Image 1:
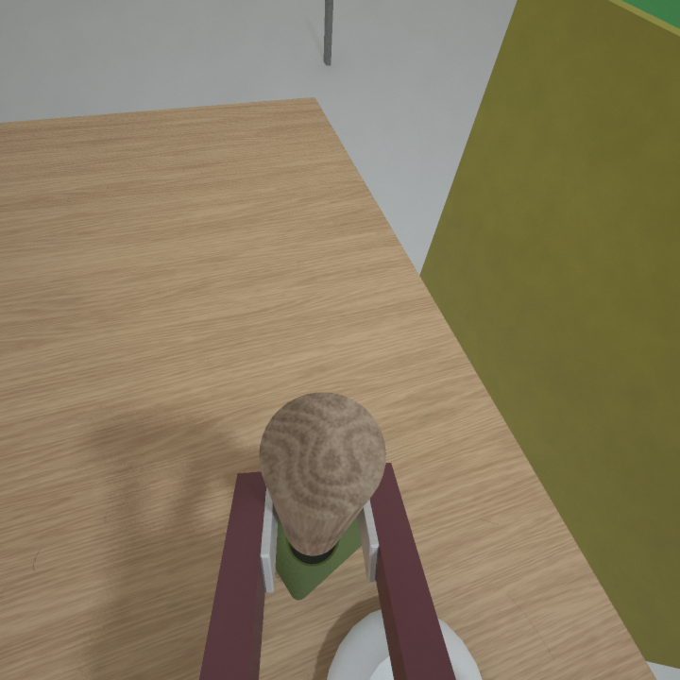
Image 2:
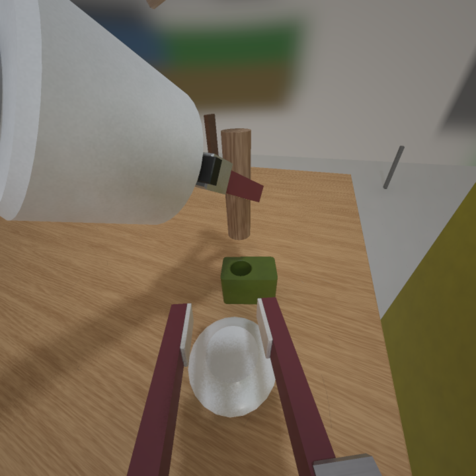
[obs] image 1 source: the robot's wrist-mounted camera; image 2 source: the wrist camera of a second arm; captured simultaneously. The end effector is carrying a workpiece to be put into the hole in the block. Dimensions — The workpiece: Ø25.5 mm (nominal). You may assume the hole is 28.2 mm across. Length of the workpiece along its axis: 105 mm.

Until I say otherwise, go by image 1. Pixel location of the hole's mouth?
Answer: [312, 534]

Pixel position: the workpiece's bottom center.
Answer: [313, 522]

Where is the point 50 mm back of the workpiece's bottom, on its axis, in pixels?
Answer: [316, 501]

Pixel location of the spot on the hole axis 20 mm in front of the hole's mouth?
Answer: [313, 530]

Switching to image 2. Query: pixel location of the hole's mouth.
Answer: [240, 267]

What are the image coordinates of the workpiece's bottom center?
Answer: [239, 233]

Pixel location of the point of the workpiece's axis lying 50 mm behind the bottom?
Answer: [237, 192]

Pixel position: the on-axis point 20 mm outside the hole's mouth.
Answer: [240, 256]

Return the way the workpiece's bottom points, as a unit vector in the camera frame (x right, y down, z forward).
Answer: [0.03, 0.81, 0.58]

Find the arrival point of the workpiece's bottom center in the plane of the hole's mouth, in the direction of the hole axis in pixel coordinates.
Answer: [240, 267]

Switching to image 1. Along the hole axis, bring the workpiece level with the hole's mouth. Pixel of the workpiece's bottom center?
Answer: [313, 535]
